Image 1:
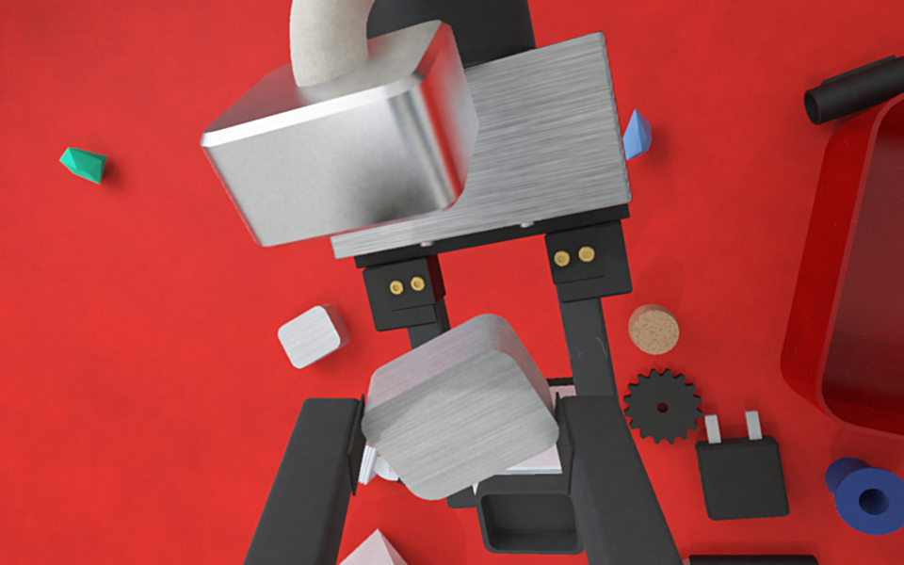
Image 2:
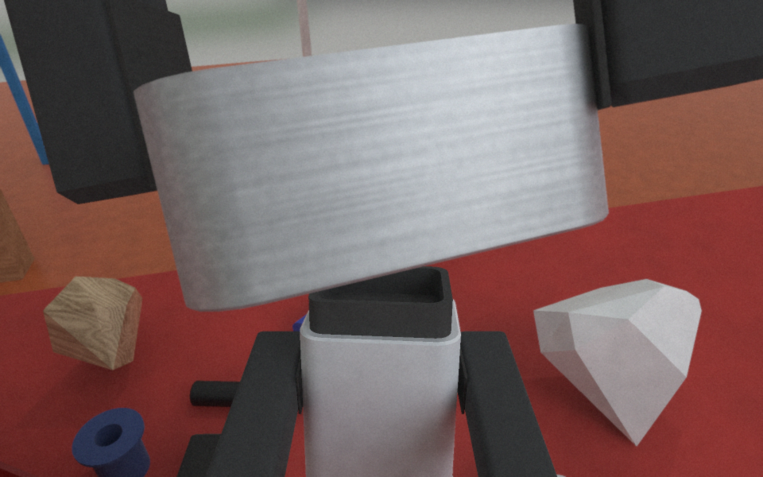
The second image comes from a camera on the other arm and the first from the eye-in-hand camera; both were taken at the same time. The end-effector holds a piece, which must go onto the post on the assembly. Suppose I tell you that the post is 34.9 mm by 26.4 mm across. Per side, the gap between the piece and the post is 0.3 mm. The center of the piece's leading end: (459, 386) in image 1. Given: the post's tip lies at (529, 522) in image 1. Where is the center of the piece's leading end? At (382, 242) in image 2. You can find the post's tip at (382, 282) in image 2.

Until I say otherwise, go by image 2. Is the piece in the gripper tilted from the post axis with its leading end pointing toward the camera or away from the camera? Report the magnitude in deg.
Toward, 8°
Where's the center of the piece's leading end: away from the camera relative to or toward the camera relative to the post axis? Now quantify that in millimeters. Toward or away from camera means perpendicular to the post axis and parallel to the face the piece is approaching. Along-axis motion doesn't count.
Toward, 71 mm
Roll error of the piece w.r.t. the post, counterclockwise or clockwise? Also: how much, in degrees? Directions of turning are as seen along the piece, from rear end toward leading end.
Counterclockwise, 20°
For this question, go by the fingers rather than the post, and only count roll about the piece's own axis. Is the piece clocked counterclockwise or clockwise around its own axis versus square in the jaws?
Counterclockwise
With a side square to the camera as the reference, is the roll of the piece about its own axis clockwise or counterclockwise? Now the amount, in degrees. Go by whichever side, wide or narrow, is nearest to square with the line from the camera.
Counterclockwise, 14°
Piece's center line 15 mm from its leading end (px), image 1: (460, 424)
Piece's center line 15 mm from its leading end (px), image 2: (357, 102)
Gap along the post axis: 33 mm
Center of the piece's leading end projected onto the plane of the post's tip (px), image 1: (482, 332)
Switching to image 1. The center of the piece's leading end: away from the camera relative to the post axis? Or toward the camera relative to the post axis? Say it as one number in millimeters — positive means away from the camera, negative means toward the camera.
-65
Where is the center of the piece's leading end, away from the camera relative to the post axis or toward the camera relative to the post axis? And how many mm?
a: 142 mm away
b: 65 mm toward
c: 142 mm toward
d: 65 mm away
b
